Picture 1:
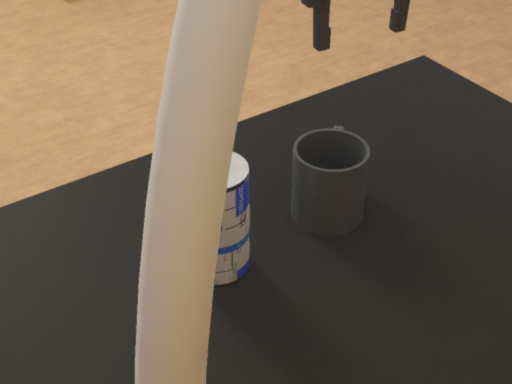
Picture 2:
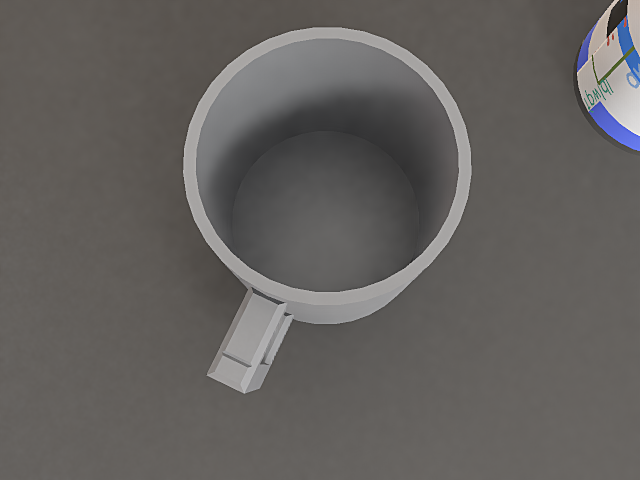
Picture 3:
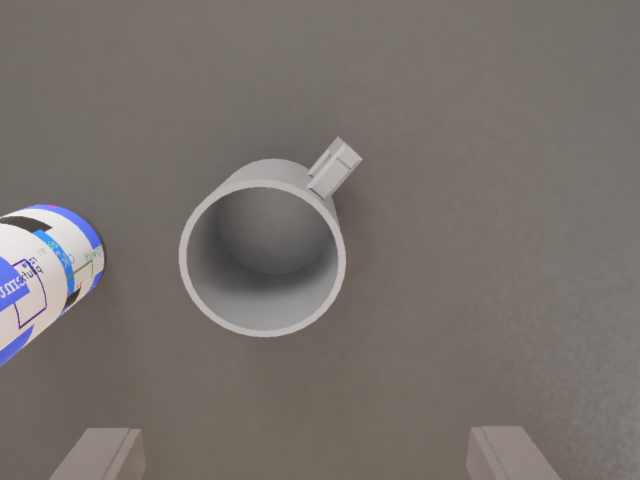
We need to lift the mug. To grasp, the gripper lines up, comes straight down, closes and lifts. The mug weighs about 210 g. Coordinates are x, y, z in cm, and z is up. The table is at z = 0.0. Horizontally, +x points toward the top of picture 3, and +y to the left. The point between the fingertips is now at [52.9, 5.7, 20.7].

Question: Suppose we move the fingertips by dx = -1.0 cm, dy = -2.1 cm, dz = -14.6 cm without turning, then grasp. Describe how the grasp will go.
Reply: It's held firmly, and lifts cleanly.
